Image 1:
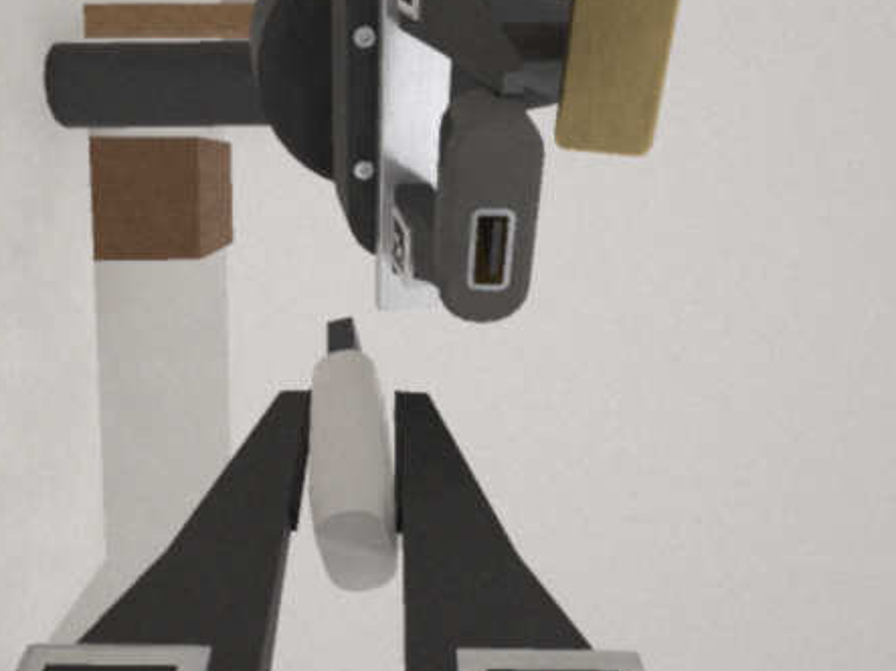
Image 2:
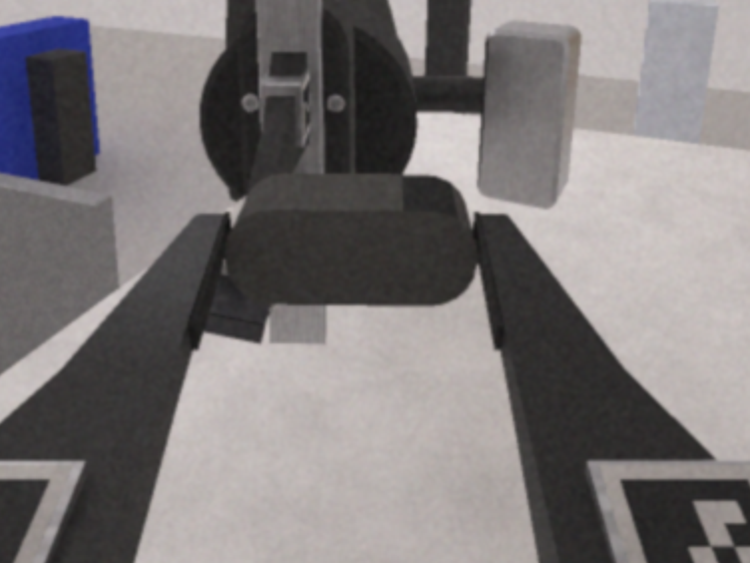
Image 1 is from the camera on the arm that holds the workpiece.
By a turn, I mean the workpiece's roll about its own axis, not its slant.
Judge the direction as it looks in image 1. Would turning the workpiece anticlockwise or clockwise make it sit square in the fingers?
clockwise
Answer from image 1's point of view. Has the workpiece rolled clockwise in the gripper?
no
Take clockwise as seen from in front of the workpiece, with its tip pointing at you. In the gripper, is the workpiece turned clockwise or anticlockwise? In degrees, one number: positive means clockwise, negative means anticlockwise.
+13
